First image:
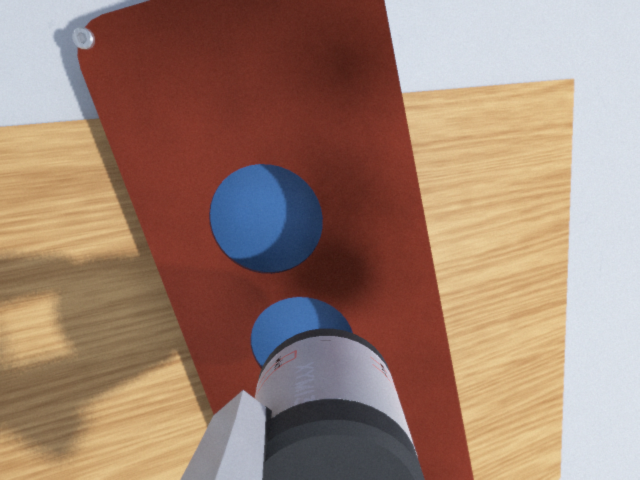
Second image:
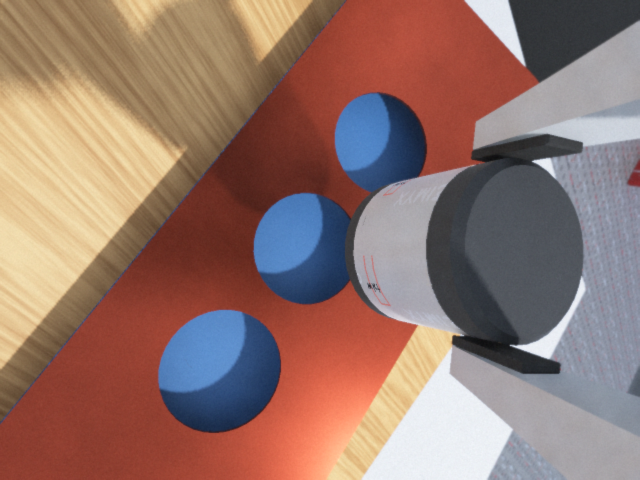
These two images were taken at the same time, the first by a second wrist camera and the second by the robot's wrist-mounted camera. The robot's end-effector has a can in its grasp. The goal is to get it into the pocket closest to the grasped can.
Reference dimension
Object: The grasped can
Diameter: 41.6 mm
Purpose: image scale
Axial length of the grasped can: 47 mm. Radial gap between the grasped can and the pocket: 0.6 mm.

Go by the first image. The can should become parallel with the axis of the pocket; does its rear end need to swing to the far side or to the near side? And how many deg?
5° to the far side
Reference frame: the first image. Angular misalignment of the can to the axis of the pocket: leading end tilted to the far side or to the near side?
Far side
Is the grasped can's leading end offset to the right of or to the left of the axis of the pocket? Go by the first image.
Right
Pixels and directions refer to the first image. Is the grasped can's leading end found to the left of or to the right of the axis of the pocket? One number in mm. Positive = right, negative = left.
9.6
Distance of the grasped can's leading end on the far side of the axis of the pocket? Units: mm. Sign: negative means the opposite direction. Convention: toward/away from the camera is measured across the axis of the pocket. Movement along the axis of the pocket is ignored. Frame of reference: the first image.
-12.4
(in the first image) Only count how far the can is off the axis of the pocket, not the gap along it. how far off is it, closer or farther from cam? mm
closer, 12.4 mm
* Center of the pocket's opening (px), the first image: (302, 344)
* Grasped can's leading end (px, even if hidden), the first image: (324, 386)
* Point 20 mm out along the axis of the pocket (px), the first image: (297, 374)
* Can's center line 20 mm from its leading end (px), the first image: (327, 428)
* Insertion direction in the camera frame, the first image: [0.05, -0.31, 0.95]
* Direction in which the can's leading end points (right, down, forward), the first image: [-0.03, -0.24, 0.97]
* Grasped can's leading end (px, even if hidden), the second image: (399, 250)
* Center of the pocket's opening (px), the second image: (308, 248)
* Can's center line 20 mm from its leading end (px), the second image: (444, 250)
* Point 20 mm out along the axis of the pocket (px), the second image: (327, 247)
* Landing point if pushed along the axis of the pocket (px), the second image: (346, 251)
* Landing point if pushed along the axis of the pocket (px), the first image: (329, 320)
